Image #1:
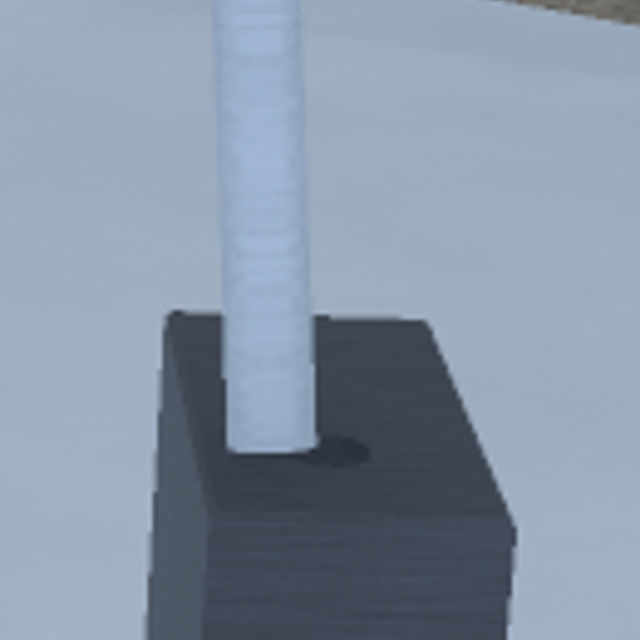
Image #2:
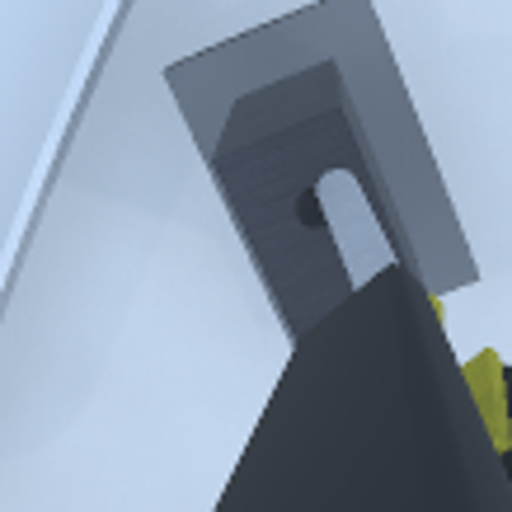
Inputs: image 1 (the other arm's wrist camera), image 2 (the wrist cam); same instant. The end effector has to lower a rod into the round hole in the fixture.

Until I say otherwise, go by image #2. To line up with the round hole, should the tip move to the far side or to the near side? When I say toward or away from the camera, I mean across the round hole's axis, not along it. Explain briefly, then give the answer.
Image #2: tip at [337, 188], round hole at [315, 207]
Image #1: tip at [272, 446], round hole at [327, 450]
Let g be the gap along the axis, d the offset away from image #2's camera, and s the offset to the right in image #2
s ≈ 3.2 mm
In image #2 it looks -2.6 mm out along the axis: 0.27 g + 0.96 d - 0.04 s = -2.6
In image #1 it looks 0.0 mm out along the axis: 0.94 g + 0.33 d + 0.07 s = 0.0
Solving: g = 0.7 mm, d = -2.8 mm
Answer: far side

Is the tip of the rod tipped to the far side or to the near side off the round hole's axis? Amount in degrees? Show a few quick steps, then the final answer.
If it were straight, the rod would be seen about 15° from end-on
It's seen about 25° from end-on
Its tail end leans 25 - 15 = 10° to the far side, so its tip points to the near side
Answer: 10 degrees to the near side

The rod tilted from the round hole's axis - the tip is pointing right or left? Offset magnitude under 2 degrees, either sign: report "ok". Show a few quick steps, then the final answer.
Tip at [337, 188]
20 mm back along its center line: [365, 250]
If it were straight, that would be at [341, 228]
The difference has a component of 23.0 px right
At about 7.98 px/mm, that's 23.0 / 7.98 = 2.9 mm
Its tail end leans asin(2.9 / 20) = 8° that way, so its tip points left
Answer: left

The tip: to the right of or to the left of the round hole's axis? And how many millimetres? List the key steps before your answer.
Tip at [337, 188], round hole at [315, 207]
Gap along the axis ≈ 0.8 mm
Pushed straight in, it lands at [337, 187]
Its miss has a component of 22.5 px right
Scale that way ≈ 7.0 px/mm
Offset = 22.5 / 7.0 = 3.2 mm
Answer: 3.2 mm right
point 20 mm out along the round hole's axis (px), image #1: [349, 164]
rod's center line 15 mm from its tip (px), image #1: [264, 222]
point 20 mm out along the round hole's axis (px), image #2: [316, 249]
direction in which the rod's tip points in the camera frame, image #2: [-0.21, -0.61, 0.77]
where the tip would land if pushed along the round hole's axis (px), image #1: [271, 457]
